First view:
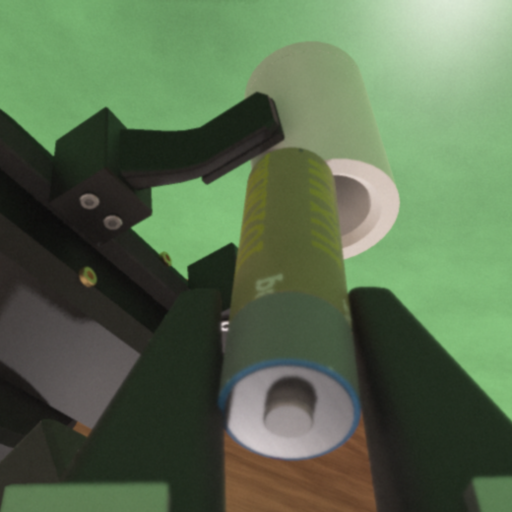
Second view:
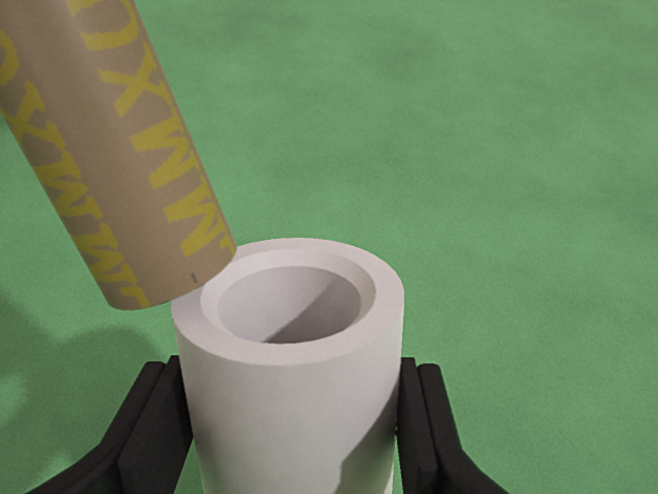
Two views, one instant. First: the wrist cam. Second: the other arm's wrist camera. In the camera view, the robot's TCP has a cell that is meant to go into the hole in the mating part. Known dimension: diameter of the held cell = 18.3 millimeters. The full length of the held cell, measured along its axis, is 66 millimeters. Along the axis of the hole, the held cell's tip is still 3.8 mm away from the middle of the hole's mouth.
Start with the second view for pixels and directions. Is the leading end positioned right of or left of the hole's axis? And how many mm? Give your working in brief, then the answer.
Leading end at [174, 272], hole at [289, 289]
Gap along the axis ≈ 3.8 mm
Pushed straight in, it lands at [178, 296]
Its miss has a component of 111.0 px left
Scale that way ≈ 7.3 px/mm
Offset = 111.0 / 7.3 = 15.2 mm
=> 15.2 mm left
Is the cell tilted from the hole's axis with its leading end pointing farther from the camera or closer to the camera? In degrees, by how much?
6 deg closer
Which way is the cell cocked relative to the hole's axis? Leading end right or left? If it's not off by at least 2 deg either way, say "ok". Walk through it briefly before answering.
Leading end at [174, 272]
30 mm back along its center line: [63, 46]
If it were straight, that would be at [134, 34]
The difference has a component of 77.0 px left
At about 9.55 px/mm, that's 77.0 / 9.55 = 8.1 mm
Its tail end leans asin(8.1 / 30) = 16° that way, so its leading end points right
=> right
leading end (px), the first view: [290, 187]
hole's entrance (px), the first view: [327, 215]
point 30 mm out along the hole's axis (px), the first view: [348, 321]
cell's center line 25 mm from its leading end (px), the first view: [290, 250]
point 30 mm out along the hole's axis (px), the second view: [277, 67]
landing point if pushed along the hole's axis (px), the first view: [288, 175]
